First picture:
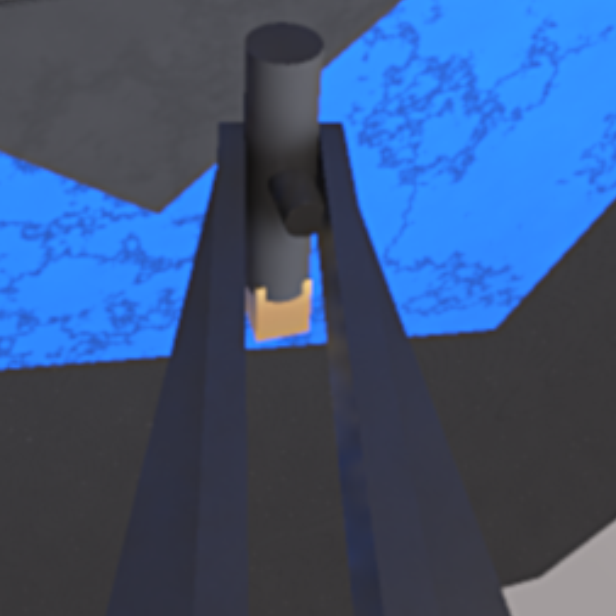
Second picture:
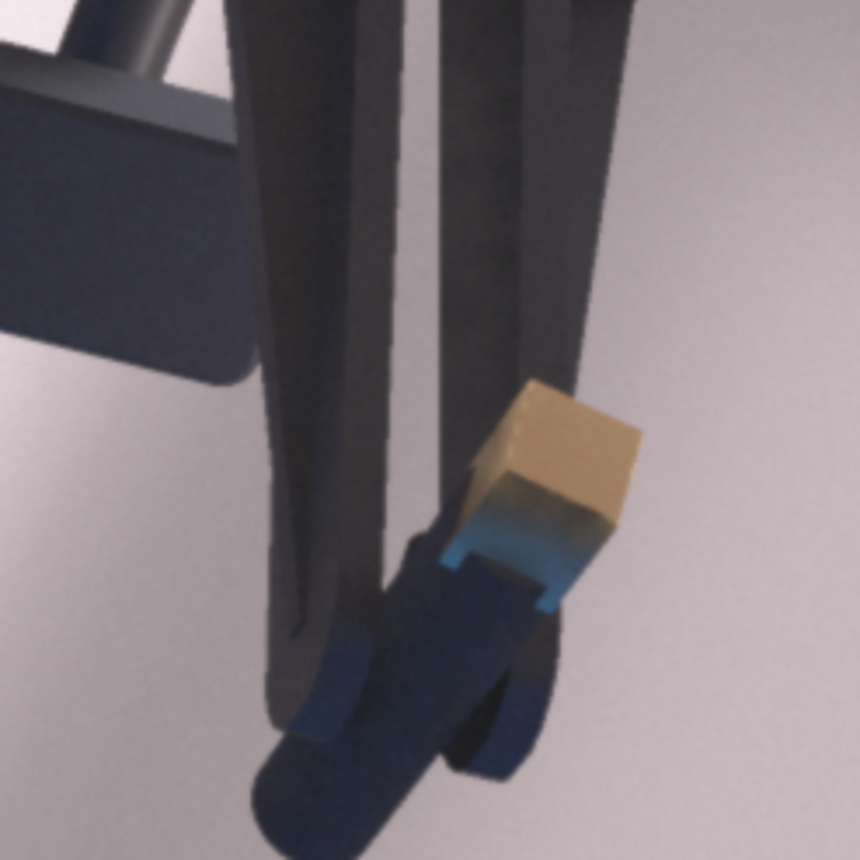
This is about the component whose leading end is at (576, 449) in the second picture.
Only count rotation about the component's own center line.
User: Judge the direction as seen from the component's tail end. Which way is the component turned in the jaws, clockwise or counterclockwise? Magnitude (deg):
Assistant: 14° counterclockwise
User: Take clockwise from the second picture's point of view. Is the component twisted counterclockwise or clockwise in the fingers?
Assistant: clockwise
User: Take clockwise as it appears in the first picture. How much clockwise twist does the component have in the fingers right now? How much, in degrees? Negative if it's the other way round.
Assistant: -14
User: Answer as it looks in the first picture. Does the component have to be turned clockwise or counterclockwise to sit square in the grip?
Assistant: clockwise
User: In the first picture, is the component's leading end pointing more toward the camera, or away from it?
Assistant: away
